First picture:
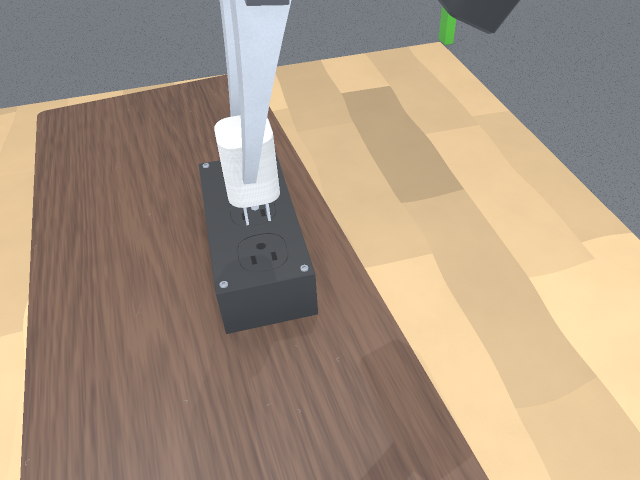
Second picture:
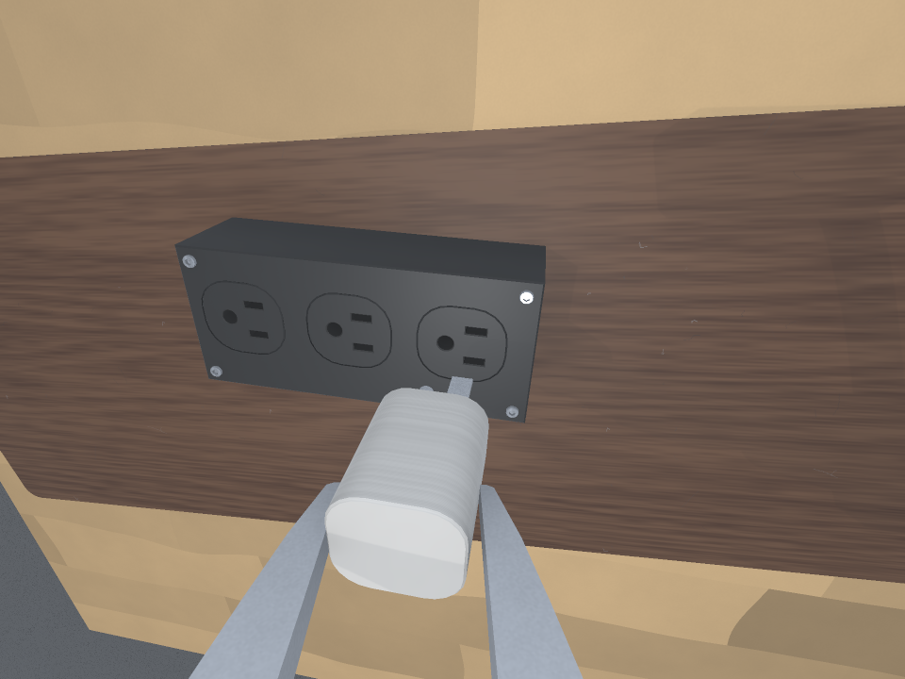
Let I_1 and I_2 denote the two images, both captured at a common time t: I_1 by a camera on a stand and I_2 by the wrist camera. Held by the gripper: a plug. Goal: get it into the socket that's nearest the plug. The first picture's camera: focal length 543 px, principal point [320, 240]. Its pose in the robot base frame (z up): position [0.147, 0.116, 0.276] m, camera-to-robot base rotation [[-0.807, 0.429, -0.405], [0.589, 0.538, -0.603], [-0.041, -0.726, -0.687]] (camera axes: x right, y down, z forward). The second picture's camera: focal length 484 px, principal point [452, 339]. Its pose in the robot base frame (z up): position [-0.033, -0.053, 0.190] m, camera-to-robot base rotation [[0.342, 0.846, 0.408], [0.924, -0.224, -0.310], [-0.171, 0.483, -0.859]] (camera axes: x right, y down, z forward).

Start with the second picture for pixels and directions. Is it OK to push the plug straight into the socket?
Yes. It's lined up and straight, so slide it straight in.
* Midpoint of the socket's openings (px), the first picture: [262, 251]
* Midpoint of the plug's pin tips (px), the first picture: [256, 214]
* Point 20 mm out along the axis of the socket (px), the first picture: [258, 228]
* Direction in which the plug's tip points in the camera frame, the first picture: [0.04, 0.73, 0.69]
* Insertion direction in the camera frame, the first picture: [0.04, 0.73, 0.69]
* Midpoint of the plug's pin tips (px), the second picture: [445, 393]
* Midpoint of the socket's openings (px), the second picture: [461, 345]
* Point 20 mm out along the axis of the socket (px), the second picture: [451, 375]
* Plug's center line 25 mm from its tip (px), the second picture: [428, 448]
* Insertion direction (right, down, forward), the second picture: [0.17, -0.48, 0.86]
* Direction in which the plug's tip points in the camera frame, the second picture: [0.17, -0.48, 0.86]
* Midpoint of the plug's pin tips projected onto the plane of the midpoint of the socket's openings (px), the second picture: [460, 345]
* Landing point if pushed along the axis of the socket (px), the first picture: [262, 251]
